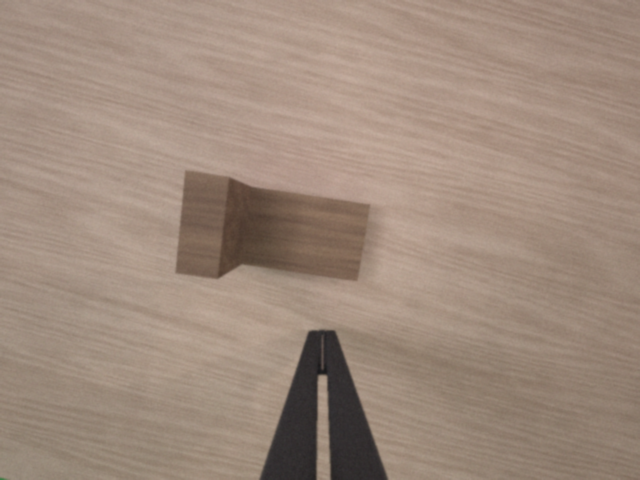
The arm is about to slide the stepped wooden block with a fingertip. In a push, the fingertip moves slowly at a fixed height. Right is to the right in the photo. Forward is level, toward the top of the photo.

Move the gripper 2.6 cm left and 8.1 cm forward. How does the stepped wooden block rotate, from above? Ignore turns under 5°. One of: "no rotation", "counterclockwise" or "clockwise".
counterclockwise
